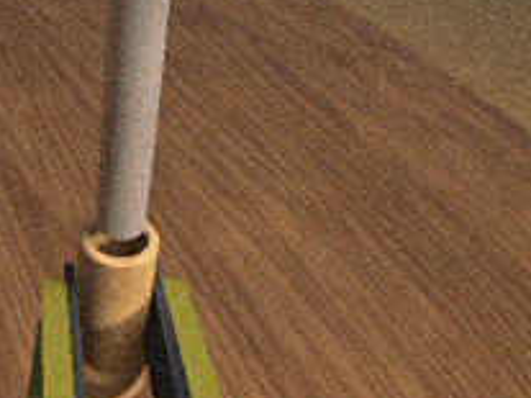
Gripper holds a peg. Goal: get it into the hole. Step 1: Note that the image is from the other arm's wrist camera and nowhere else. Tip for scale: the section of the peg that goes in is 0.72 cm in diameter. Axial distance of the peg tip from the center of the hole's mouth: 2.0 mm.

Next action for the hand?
It's lined up and straight, so push it straight in.
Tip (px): (119, 227)
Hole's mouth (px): (119, 236)
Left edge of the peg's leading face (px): (100, 226)
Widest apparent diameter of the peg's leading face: 37 px
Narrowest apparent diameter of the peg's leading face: 24 px
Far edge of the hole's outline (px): (121, 218)
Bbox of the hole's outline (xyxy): [90, 218, 147, 256]
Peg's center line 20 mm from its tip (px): (129, 109)
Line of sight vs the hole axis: 48°
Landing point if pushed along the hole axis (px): (118, 238)
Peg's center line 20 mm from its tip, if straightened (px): (131, 110)
